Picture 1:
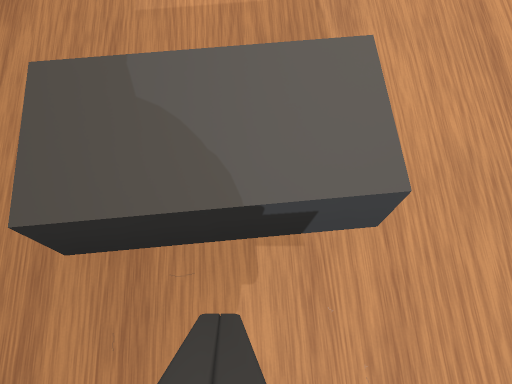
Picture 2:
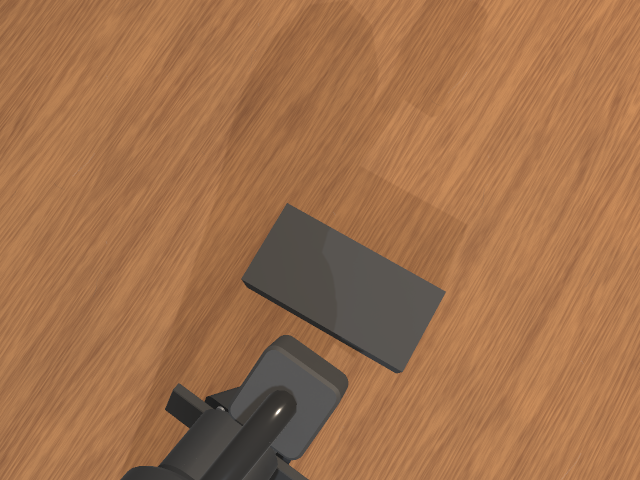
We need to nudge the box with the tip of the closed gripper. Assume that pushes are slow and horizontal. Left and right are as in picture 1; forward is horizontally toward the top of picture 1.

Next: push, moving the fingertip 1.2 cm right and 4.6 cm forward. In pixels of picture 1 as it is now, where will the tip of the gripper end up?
(265, 163)

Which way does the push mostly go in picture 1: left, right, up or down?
up

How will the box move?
It slides, and turns counterclockwise by about 15° (seen from above).
